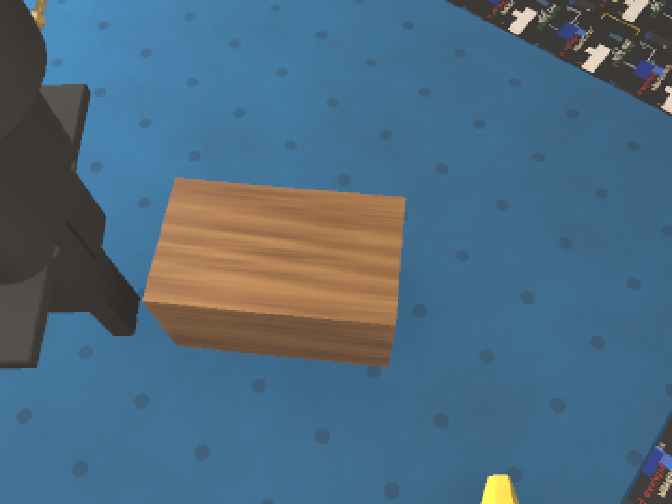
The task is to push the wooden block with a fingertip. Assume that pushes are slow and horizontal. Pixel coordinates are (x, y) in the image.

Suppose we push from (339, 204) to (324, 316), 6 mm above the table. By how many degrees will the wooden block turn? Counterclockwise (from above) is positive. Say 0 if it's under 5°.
-37
